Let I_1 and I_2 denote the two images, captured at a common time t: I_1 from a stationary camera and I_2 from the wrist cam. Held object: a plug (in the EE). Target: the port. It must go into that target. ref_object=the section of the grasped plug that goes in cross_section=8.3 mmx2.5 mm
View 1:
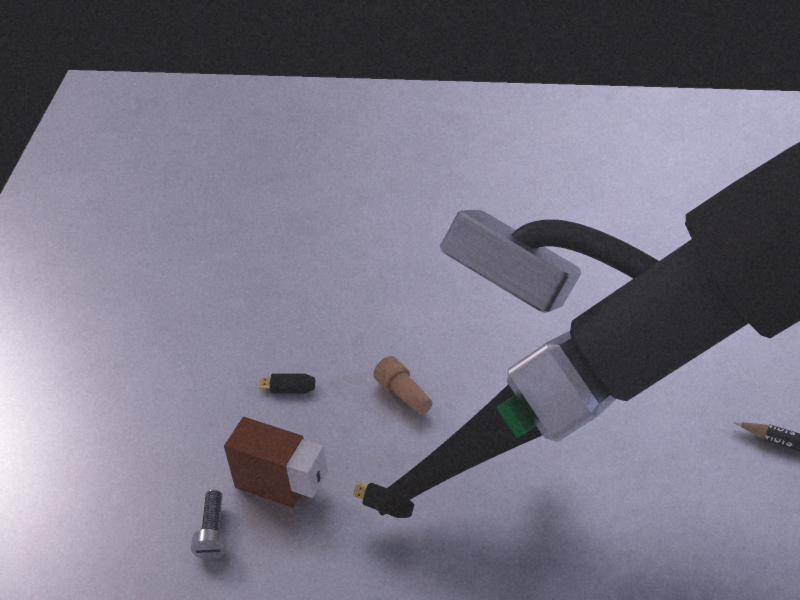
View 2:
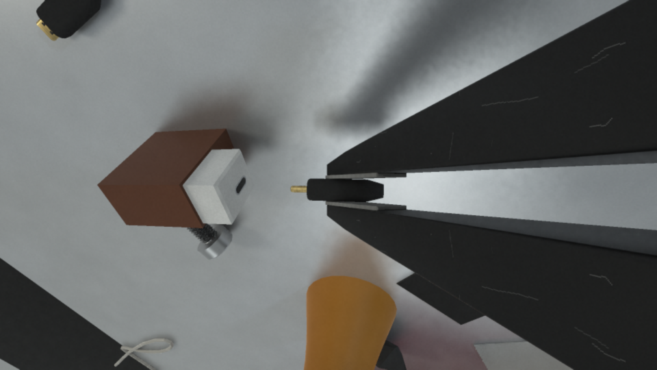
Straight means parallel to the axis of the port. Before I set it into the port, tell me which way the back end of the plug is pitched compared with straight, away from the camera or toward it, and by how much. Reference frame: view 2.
Away from the camera by 2.2°

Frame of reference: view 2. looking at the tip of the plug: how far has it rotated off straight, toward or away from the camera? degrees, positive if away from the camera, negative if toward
-2.2°

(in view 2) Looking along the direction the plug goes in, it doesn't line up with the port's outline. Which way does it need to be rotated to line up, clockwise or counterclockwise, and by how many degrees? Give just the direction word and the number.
counterclockwise 39.1

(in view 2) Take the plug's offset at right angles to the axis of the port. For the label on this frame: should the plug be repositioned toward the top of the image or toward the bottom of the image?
Top
